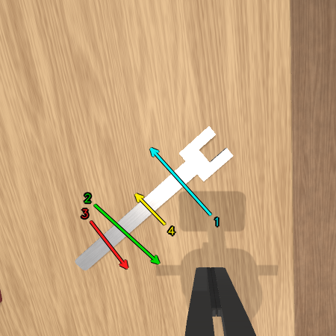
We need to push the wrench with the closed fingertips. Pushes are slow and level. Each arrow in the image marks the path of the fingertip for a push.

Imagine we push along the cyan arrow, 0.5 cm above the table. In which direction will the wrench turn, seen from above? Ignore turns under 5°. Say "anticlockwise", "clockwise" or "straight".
anticlockwise
